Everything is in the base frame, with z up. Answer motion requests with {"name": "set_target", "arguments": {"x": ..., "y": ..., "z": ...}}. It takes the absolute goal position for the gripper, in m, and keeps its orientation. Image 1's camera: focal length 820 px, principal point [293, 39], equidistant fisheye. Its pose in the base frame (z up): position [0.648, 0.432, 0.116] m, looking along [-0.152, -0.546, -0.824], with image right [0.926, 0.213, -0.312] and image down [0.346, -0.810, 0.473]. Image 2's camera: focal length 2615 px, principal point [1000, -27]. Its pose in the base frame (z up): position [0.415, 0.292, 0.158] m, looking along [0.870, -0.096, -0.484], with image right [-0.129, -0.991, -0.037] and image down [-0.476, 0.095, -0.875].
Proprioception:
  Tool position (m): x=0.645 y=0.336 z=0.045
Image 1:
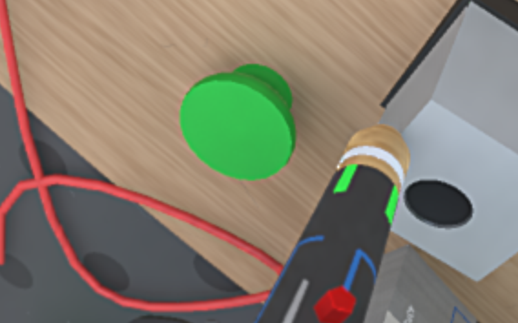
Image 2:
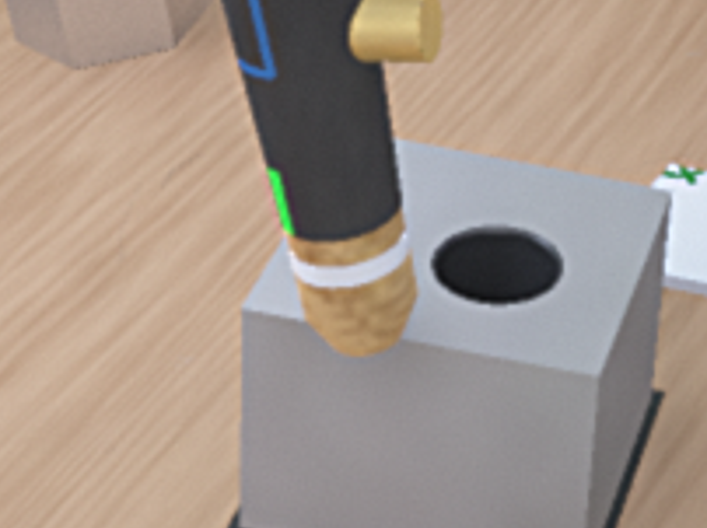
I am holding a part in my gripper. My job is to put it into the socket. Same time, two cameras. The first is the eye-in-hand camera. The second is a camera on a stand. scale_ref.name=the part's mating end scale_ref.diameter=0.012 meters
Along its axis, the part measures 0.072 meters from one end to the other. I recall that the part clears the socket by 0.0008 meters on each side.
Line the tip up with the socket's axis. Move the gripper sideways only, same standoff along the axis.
{"name": "set_target", "arguments": {"x": 0.660, "y": 0.323, "z": 0.043}}
